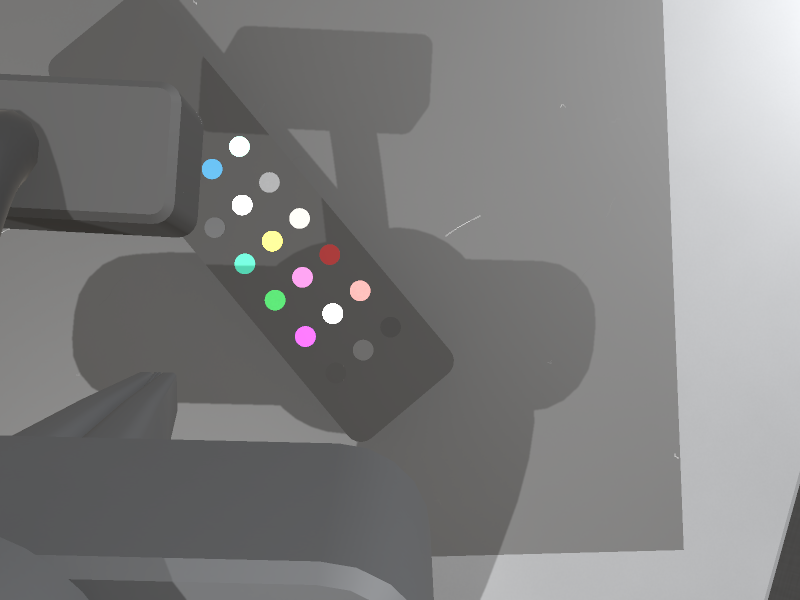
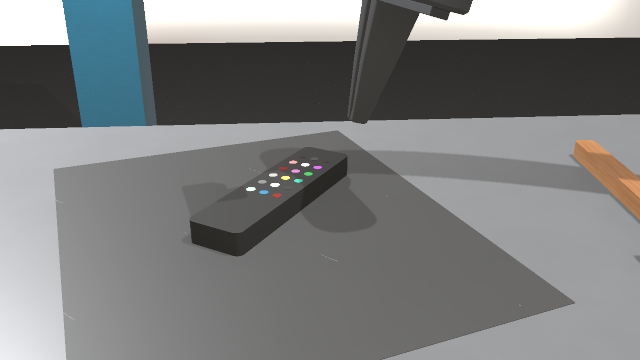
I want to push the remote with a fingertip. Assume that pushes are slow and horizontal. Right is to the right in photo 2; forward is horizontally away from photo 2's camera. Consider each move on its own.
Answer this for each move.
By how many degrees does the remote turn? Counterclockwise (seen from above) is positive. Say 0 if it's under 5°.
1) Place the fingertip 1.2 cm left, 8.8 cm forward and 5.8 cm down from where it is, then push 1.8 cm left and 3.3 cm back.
0
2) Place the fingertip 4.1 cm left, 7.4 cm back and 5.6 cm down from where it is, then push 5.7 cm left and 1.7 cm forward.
-20
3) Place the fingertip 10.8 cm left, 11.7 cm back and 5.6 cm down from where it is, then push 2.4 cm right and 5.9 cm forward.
0
